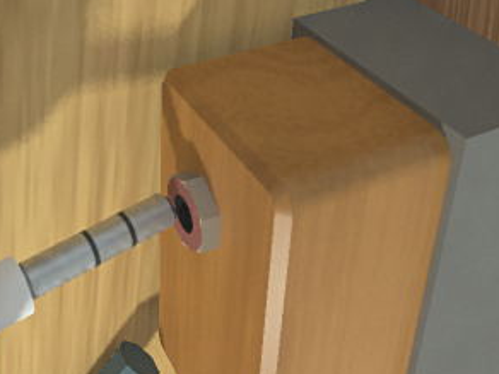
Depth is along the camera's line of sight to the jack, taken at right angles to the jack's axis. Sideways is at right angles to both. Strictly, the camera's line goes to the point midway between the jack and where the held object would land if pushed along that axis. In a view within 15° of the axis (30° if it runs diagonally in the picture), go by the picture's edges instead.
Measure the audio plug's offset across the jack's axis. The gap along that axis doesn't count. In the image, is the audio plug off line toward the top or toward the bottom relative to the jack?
Toward the top
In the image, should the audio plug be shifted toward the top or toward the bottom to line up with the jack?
Toward the bottom
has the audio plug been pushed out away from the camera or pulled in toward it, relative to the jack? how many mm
pushed out away from the camera, 2.3 mm
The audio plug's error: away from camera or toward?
Away from the camera.
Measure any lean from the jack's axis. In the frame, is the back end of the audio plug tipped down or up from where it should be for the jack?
down
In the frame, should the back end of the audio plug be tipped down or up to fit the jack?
up
